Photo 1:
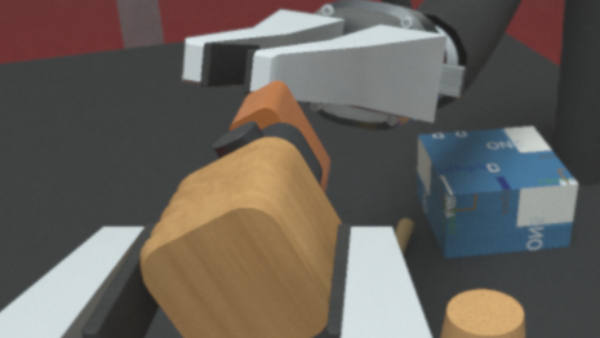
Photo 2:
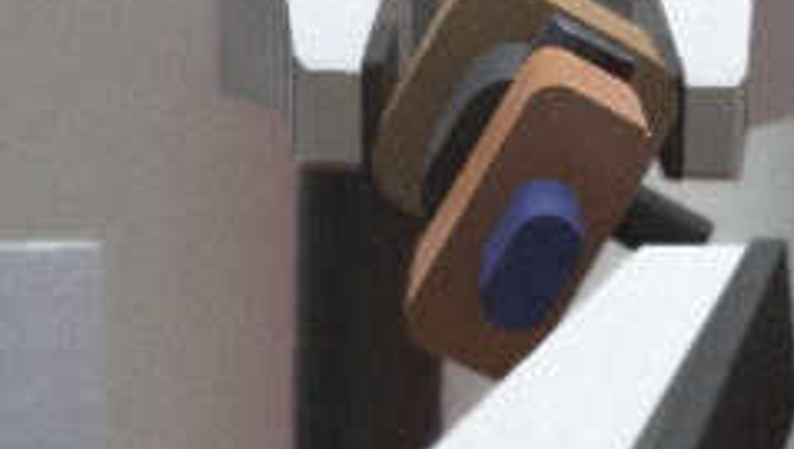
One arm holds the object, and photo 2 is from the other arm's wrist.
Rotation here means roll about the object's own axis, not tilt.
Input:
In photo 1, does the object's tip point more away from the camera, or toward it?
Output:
away
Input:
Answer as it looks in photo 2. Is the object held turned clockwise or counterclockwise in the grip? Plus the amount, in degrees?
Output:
clockwise, 28°
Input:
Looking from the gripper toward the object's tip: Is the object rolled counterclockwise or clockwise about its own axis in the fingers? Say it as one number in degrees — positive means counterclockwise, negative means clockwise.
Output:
28
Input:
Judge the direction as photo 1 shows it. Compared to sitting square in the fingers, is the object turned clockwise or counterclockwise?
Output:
counterclockwise
